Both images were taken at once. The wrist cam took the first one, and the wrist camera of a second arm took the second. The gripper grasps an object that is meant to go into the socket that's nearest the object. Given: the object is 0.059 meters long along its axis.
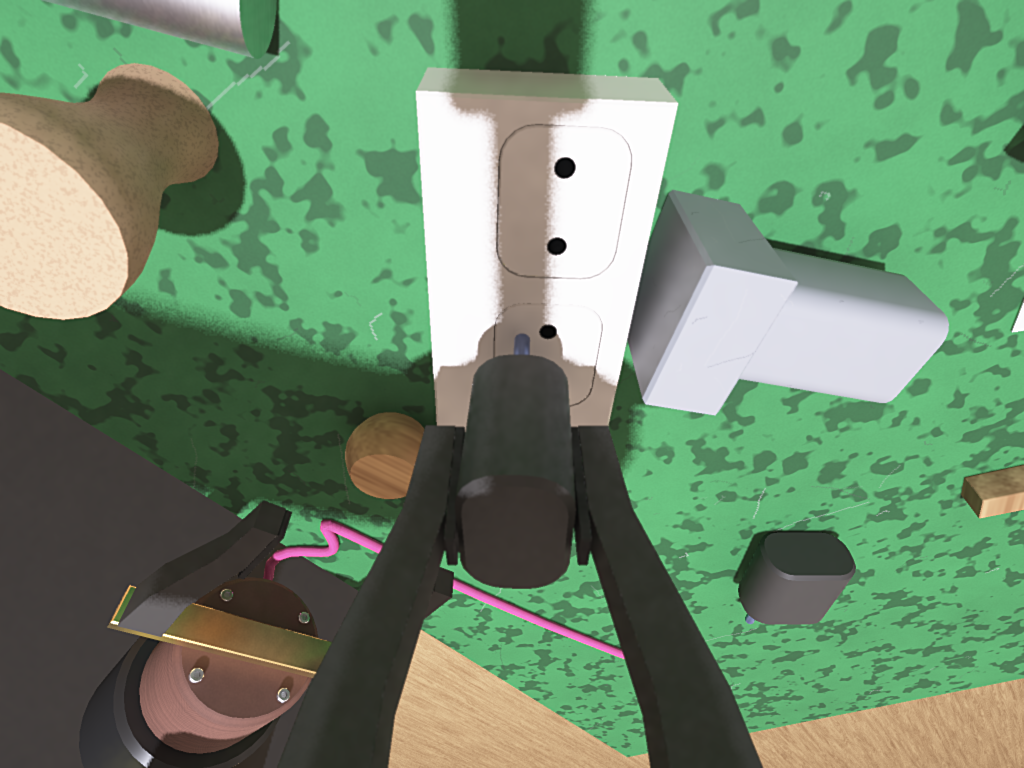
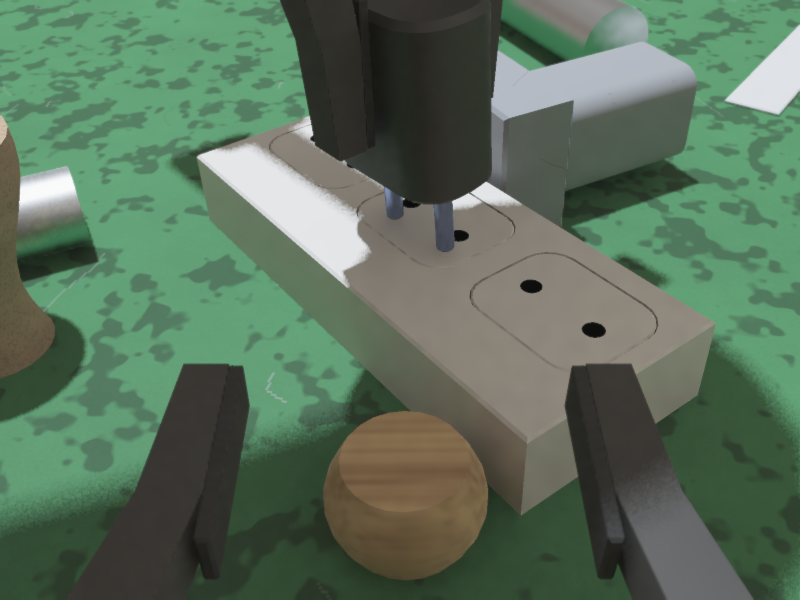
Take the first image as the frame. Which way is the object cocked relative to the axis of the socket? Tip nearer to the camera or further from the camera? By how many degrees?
1° further

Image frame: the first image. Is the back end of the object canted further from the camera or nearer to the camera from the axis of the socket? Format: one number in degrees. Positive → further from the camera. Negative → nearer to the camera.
-1

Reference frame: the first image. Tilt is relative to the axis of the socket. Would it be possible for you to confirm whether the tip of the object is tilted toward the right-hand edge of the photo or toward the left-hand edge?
It is tilted toward the right-hand edge.

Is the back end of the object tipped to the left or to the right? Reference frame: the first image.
left

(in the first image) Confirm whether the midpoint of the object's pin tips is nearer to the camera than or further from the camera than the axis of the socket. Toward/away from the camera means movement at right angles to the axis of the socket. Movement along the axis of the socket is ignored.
further

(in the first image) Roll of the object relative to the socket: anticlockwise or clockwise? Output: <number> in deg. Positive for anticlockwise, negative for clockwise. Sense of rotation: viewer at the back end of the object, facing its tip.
+2

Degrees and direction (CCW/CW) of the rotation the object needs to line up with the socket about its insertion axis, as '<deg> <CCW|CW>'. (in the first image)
2 CW

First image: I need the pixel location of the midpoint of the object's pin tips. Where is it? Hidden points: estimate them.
(521, 366)

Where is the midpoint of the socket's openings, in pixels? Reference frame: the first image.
(545, 359)

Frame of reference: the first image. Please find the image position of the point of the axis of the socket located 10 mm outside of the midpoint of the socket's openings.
(547, 382)

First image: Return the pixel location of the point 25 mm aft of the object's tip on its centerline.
(519, 427)

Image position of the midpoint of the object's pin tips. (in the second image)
(419, 231)

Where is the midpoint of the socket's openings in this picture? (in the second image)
(434, 218)

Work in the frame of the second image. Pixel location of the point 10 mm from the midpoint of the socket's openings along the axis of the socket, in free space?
(434, 184)

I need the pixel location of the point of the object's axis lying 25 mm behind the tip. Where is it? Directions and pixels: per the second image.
(412, 140)

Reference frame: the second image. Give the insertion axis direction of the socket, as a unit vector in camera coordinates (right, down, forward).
[0.03, 0.78, 0.63]

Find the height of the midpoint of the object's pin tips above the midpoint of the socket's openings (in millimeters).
0.4

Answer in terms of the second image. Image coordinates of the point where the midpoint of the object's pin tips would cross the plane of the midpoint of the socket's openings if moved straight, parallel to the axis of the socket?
(419, 232)

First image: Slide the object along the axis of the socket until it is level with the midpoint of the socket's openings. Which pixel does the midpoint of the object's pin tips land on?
(521, 365)
